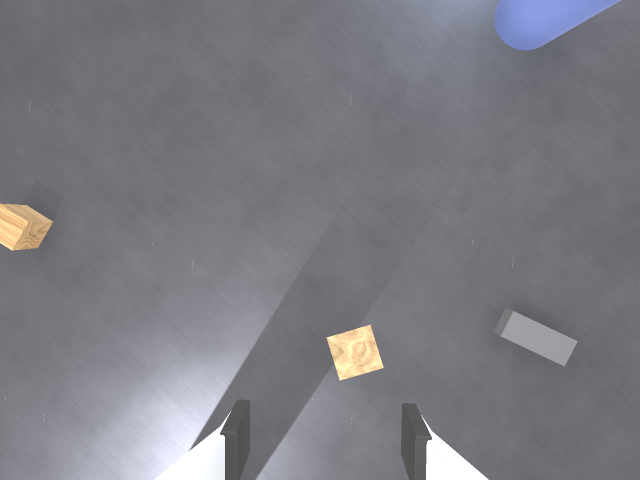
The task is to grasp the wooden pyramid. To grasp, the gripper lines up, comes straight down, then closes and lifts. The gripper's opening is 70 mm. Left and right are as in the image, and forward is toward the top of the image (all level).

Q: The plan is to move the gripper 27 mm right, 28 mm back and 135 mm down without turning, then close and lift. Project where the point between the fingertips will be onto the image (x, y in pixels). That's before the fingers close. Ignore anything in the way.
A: (358, 369)

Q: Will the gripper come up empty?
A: Yes
